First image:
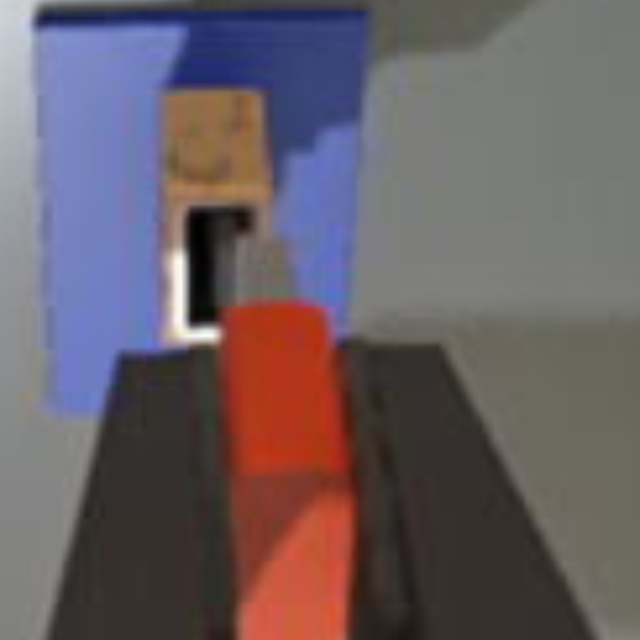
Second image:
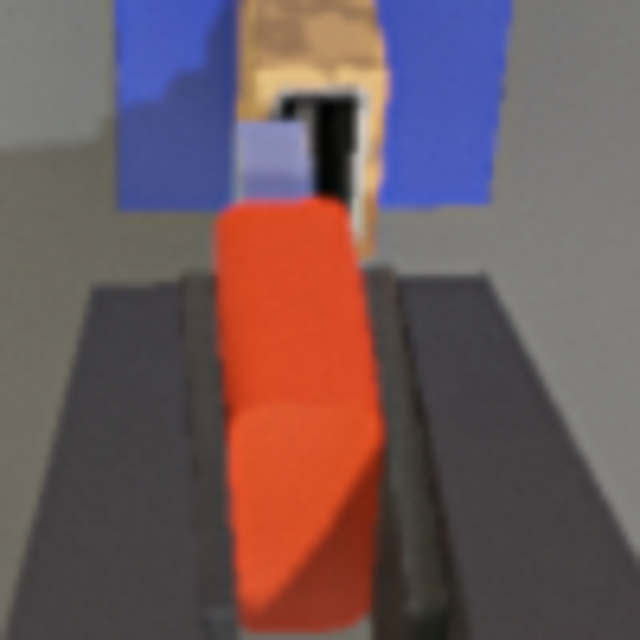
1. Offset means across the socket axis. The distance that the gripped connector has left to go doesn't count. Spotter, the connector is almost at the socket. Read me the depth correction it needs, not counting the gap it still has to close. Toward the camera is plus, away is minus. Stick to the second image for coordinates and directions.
-0.8 mm
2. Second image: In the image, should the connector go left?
No
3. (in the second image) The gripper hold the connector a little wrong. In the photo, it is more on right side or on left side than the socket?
Left side
